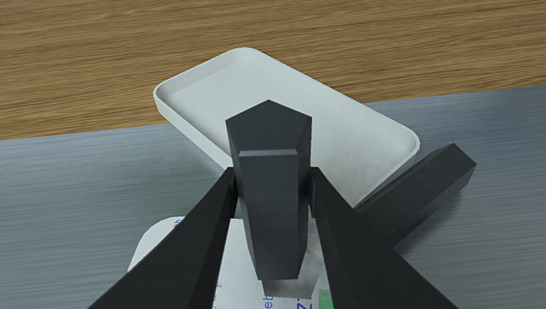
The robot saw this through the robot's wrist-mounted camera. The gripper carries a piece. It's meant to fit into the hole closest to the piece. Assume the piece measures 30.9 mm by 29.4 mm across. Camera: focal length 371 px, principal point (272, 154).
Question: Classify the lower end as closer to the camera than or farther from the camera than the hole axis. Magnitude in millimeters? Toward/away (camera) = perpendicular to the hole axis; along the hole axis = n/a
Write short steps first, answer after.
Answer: Lower end at (277, 256), hole at (289, 269)
Gap along the axis ≈ 7.4 mm
Pushed straight in, it lands at (278, 263)
Its miss has a component of 6.1 px farther from the camera
Scale that way ≈ 1.75 px/mm
Offset = 6.1 / 1.75 = 3.5 mm
=> Farther, 3.5 mm

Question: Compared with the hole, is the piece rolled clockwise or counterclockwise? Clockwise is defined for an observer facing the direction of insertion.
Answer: Counterclockwise

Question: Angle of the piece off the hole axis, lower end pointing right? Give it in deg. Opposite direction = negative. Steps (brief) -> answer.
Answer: Lower end at (277, 256)
50 mm back along its center line: (273, 195)
If it were straight, that would be at (270, 193)
The difference has a component of 2.2 px right
At about 2.41 px/mm, that's 2.2 / 2.41 = 0.9 mm
Its tail end leans asin(0.9 / 50) = 1° that way, so its lower end points left
=> -1

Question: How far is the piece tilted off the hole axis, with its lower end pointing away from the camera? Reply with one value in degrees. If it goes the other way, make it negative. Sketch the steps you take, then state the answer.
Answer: If it were straight, the piece would be seen about 31° from end-on
It's seen about 29° from end-on
Its tail end leans 31 - 29 = 2° closer to the camera, so its lower end points farther from the camera
=> 2

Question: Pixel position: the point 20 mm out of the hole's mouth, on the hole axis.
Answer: (288, 248)

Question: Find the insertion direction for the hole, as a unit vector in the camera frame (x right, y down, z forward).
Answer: [0.06, 0.72, 0.70]

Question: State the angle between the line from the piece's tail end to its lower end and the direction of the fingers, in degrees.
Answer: 63°

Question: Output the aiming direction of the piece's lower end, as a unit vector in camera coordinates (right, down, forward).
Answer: [0.04, 0.70, 0.71]

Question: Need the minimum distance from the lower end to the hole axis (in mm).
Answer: 6.5 mm
